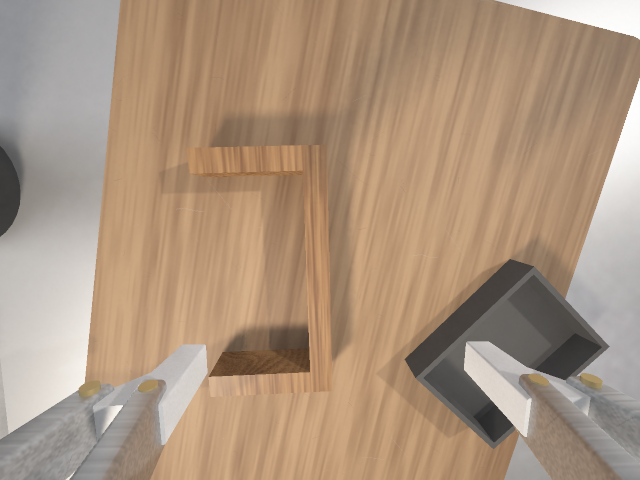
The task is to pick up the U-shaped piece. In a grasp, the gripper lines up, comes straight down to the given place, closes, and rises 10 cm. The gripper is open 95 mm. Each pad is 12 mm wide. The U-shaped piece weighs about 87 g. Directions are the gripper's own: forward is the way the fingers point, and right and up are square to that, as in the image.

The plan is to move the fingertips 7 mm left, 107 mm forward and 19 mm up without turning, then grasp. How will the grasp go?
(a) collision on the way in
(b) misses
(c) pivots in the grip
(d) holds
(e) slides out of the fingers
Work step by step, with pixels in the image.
Open fingertips: (248, 252) and (378, 252)
Their height above the table: 7 mm
Way in: clear.
The fingers overlap it by 24 mm from their tips.
Width at the pads: 15 mm
Once gripped, the pads press on it head-on.
Weight: about 87 g
Center of mass: (290, 271), 22 mm horizontally from the middle of where it's gripped
The pads can hold that.
Answer: d
